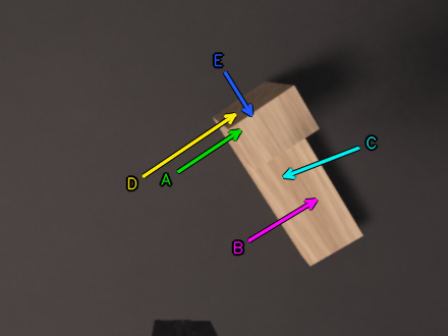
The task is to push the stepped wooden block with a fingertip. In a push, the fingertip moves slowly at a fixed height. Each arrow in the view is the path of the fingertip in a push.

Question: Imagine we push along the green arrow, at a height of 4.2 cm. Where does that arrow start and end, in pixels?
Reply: From (178, 171) to (239, 131)

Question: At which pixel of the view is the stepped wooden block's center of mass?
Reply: (280, 159)

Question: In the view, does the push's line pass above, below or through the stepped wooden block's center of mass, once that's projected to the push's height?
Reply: Above it

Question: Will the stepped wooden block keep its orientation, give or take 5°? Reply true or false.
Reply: false
